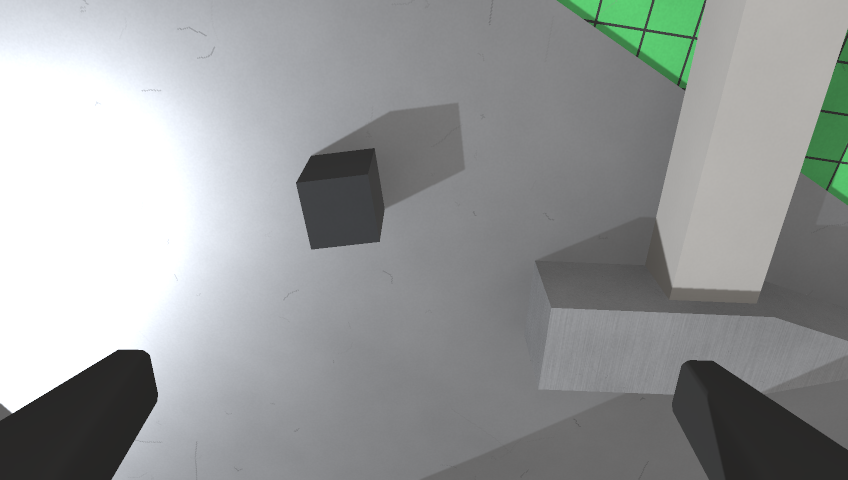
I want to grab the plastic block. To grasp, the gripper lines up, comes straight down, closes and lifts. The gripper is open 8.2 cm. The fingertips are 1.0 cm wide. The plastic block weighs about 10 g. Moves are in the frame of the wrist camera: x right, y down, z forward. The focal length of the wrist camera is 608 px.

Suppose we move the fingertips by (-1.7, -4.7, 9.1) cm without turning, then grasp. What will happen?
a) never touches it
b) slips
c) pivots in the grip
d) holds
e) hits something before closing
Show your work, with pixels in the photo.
Open fingertips: (229, 156) and (496, 162)
Their height above the table: 1.2 cm
Way in: clear.
The fingers overlap it by 1.4 cm from their tips.
Width at the pads: 2.0 cm
Once gripped, the pads press on it head-on.
Weight: about 10 g
Center of mass: (343, 197), 1.0 cm horizontally from the middle of where it's gripped
The pads can hold that.
Answer: d

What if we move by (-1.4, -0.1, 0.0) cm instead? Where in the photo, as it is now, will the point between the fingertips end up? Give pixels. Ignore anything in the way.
(327, 372)

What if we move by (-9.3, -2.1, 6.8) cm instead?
(70, 243)
